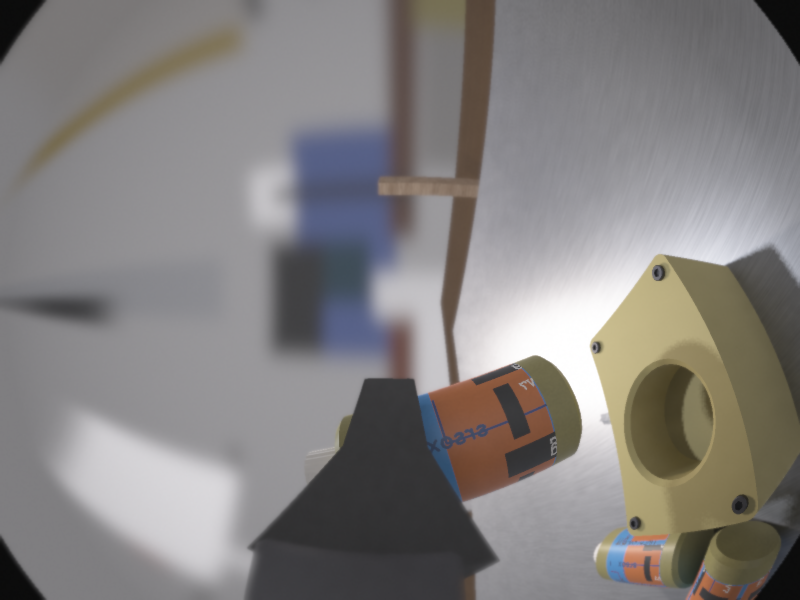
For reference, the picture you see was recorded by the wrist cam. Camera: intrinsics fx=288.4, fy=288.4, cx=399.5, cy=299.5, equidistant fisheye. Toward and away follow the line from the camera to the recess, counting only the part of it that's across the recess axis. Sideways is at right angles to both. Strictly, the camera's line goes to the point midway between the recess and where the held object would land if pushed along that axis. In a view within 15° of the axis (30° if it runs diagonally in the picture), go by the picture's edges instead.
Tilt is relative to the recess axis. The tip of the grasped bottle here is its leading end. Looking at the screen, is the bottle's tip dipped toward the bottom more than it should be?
No
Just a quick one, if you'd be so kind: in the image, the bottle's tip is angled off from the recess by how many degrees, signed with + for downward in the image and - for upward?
-16°
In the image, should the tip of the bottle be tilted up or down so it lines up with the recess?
down
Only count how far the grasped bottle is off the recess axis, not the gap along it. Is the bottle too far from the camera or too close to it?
Too far from the camera, by 9.2 mm.
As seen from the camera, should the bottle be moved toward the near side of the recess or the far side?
near
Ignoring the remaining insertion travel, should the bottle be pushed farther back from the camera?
No.
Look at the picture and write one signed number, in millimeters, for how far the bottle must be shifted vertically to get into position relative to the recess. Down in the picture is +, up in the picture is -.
+14.3 mm
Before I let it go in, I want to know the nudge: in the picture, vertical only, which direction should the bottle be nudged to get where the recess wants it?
Down
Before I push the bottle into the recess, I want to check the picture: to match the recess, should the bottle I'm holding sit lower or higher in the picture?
lower
